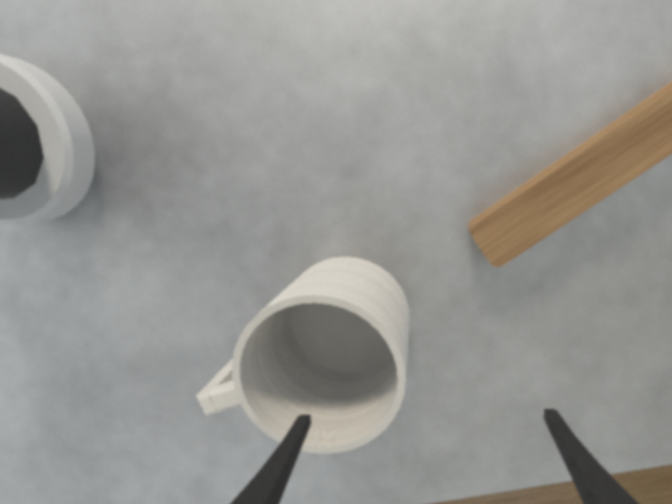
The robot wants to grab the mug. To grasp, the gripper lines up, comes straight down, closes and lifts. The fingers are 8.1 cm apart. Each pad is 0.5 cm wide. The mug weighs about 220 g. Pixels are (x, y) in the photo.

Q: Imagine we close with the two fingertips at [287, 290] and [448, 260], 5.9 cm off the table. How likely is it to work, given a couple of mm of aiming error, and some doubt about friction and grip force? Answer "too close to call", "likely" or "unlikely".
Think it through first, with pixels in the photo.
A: Way in: a finger hits the mug at [263, 313].
Answer: unlikely
